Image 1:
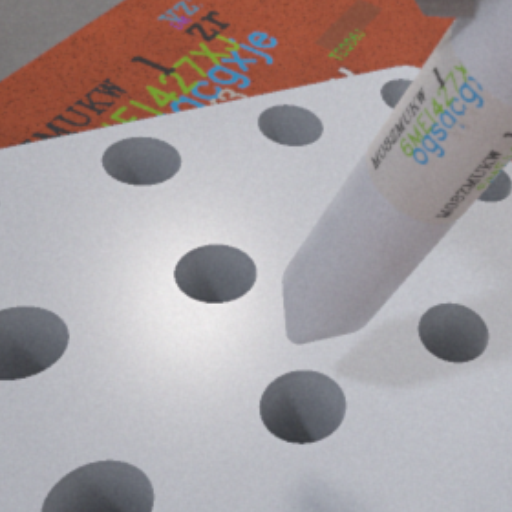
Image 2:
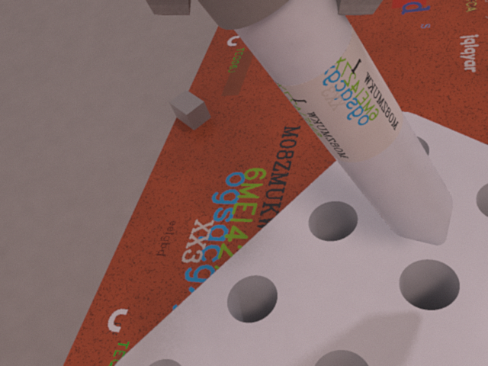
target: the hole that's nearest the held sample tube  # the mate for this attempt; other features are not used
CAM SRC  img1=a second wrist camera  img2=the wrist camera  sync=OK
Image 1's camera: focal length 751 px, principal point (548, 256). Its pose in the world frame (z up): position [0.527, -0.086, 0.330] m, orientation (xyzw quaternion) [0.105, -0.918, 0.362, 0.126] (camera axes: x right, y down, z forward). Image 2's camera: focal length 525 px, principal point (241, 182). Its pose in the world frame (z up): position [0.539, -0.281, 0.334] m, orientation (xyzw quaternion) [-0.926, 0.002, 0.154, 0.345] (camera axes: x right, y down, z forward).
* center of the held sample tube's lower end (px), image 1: (297, 334)
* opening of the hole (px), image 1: (303, 405)
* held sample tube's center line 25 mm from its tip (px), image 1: (344, 273)
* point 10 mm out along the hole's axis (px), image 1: (306, 384)
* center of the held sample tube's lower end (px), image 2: (438, 238)
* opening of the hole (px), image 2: (428, 284)
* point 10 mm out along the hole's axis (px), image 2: (427, 269)
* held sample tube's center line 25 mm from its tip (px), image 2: (409, 196)
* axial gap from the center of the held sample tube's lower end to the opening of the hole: 29 mm
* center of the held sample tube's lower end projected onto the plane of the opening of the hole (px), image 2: (440, 284)
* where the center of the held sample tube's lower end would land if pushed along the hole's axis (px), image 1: (289, 400)
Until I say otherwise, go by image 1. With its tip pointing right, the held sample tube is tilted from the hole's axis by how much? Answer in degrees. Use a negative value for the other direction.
-17
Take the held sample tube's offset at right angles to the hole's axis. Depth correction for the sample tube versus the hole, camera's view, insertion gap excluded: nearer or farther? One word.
nearer
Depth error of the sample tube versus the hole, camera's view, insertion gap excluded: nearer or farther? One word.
farther
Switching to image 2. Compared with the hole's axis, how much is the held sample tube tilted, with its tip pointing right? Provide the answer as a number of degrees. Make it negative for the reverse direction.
+17
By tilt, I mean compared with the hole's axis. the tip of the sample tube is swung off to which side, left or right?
right
